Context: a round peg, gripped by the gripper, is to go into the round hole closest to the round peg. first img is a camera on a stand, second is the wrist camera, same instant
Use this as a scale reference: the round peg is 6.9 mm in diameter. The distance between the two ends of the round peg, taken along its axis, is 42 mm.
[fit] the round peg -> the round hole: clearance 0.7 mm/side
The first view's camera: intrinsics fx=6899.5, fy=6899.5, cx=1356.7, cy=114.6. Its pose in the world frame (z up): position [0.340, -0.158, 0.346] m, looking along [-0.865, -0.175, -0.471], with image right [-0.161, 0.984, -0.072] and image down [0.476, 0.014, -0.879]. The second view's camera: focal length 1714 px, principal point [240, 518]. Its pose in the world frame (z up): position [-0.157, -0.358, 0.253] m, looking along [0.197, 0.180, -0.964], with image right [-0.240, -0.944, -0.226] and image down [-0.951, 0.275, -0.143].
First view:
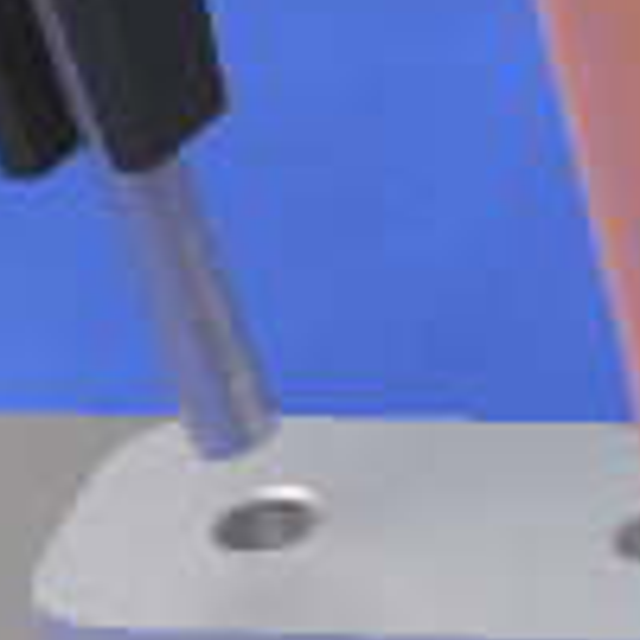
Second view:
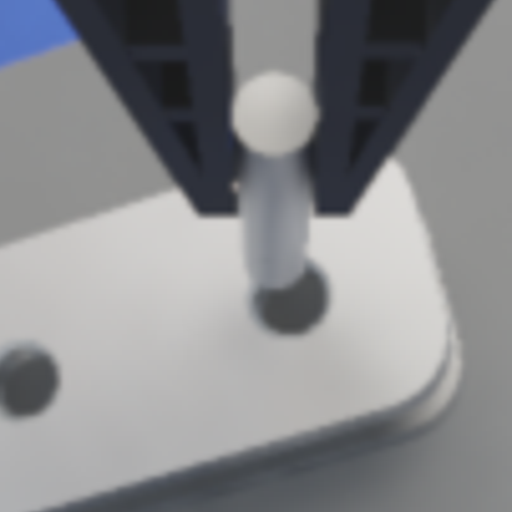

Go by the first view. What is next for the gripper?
Tilt the round peg's tail end 8.9 degrees to the right and 8.0 degrees toward the viewer, pivoting on its bottom. Move the round peg 1 mm to the right and 2 mm away from the viewer. Then guide it straight in.
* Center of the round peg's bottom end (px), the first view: [235, 439]
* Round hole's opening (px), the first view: [265, 518]
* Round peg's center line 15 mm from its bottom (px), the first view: [174, 267]
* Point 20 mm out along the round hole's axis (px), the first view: [227, 296]
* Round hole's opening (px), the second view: [289, 296]
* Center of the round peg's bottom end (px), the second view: [274, 257]
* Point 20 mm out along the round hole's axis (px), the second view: [249, 242]
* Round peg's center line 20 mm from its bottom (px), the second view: [274, 199]
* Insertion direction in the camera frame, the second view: [0.23, 0.14, 0.96]
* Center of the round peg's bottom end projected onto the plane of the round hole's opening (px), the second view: [289, 279]
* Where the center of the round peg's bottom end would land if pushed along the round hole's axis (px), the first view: [251, 531]
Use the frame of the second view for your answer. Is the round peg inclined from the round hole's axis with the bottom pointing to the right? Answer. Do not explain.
No
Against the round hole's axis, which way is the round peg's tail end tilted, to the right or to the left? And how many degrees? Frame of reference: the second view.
11.9 degrees right
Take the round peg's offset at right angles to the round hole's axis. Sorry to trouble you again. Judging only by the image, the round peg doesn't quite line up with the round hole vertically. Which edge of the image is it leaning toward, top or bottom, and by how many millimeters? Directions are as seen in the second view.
Top, 2 mm
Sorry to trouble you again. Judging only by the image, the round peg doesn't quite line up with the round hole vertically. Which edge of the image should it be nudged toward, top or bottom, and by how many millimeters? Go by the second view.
Bottom, 2 mm
